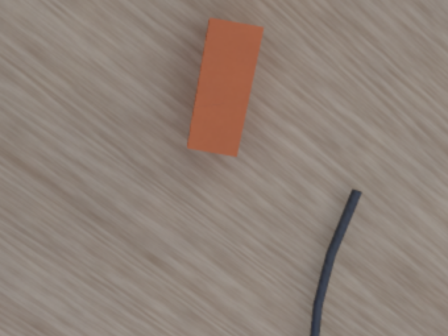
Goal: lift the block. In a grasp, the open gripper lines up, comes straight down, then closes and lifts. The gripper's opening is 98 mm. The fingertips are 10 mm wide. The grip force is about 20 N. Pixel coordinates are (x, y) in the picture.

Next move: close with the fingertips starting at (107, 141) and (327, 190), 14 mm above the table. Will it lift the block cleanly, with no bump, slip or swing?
No.
